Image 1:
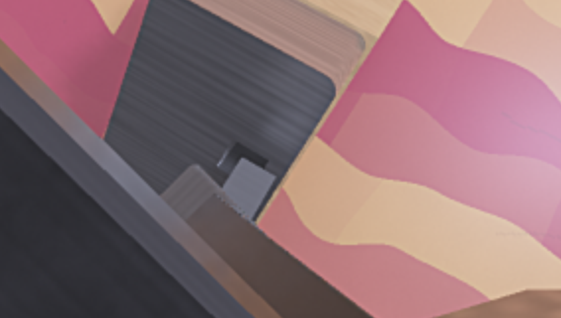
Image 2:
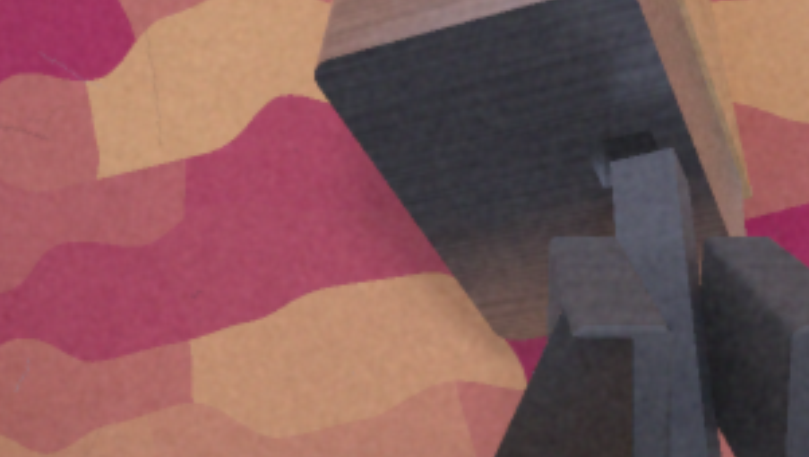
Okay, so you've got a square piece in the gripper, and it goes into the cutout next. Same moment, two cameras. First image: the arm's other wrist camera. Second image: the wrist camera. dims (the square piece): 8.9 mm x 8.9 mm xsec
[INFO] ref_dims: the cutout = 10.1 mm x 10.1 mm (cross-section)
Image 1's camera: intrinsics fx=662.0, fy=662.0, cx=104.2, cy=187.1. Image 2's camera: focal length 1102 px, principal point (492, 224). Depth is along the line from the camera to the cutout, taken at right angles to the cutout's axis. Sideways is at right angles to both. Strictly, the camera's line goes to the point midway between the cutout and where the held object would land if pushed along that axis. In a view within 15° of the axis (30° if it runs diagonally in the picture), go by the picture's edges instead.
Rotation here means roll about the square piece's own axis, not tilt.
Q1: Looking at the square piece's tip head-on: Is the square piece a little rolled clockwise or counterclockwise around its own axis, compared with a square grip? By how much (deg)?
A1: Clockwise, 22°
